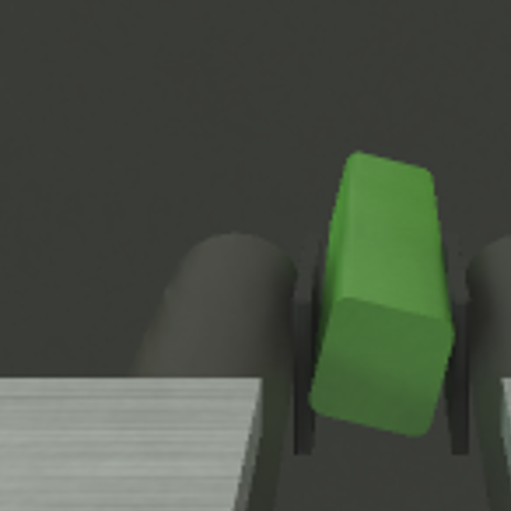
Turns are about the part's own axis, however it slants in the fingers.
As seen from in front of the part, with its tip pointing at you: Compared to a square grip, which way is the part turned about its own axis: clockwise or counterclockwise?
counterclockwise
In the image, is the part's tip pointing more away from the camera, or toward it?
away
